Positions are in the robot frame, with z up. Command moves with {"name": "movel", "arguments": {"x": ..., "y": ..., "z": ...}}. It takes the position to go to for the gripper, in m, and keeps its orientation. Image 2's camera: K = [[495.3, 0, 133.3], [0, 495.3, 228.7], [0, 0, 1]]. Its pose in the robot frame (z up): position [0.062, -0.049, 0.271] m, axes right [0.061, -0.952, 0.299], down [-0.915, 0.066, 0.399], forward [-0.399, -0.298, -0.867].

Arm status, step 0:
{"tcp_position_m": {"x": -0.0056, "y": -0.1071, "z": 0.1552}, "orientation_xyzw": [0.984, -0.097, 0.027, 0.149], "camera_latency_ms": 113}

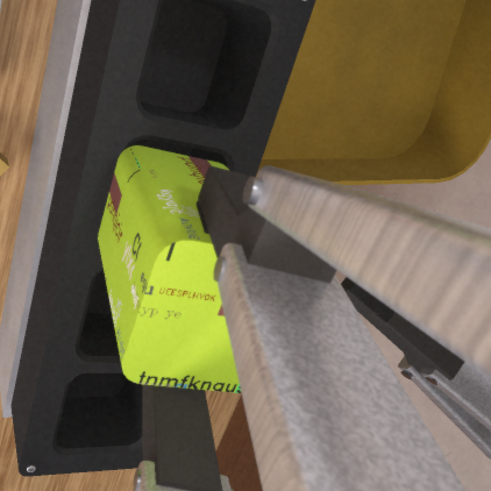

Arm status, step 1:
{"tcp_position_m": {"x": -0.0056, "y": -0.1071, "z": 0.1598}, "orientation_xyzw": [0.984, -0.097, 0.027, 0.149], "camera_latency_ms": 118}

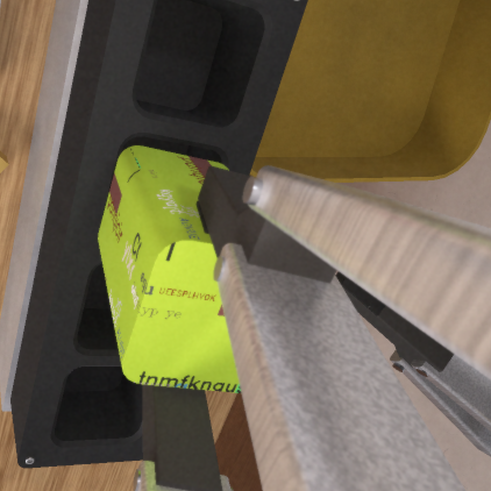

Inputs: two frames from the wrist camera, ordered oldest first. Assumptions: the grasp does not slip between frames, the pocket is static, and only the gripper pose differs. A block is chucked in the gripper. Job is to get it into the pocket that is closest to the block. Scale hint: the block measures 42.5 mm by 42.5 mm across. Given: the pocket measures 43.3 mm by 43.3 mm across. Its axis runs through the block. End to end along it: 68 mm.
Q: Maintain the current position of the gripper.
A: {"name": "movel", "arguments": {"x": -0.0056, "y": -0.1071, "z": 0.1598}}
